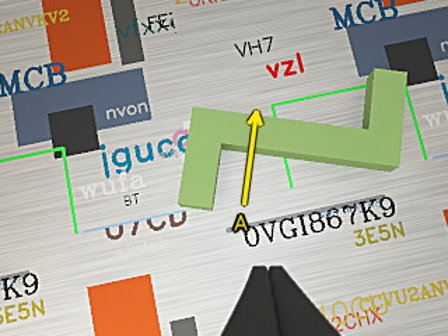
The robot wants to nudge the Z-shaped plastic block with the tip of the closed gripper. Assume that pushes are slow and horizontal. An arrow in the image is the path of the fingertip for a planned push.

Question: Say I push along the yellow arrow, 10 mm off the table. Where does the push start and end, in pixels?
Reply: From (244, 203) to (256, 112)

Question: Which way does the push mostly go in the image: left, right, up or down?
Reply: up

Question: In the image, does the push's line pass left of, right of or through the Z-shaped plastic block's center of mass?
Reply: Left of it

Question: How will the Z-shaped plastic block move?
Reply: It slides, and turns clockwise by about 20° (seen from above).
